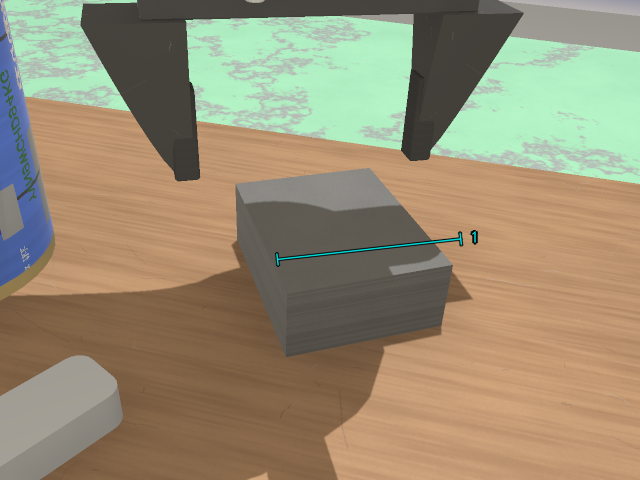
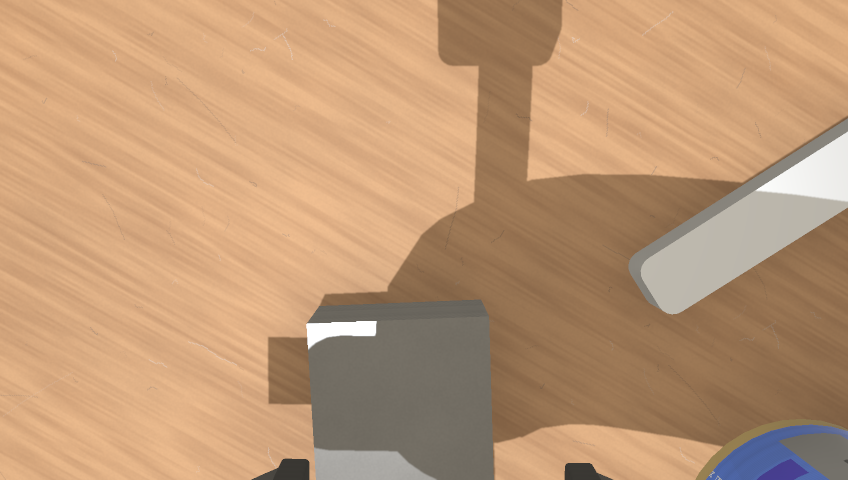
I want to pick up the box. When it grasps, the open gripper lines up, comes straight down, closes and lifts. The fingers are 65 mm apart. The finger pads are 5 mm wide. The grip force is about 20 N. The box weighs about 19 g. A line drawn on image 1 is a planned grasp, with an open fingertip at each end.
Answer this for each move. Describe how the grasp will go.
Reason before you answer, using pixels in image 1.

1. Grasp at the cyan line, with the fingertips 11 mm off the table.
Open fingertips: (277, 259) and (460, 238)
Way in: a finger hits the box at (273, 222).
Answer: A finger hits the box on the way in.
